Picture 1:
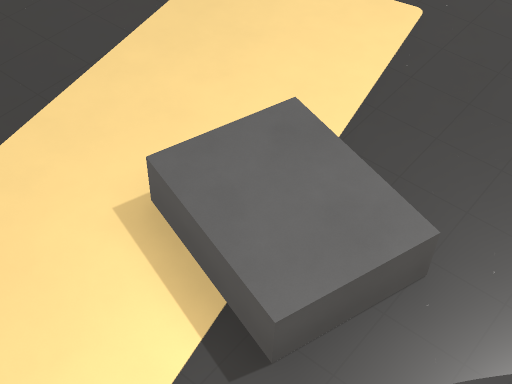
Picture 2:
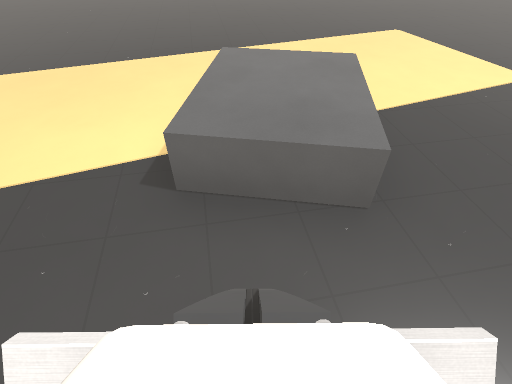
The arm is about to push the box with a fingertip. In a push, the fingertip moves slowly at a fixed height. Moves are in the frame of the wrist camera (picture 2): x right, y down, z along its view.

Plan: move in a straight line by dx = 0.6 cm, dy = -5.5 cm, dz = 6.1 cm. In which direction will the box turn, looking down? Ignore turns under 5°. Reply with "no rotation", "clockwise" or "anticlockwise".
no rotation
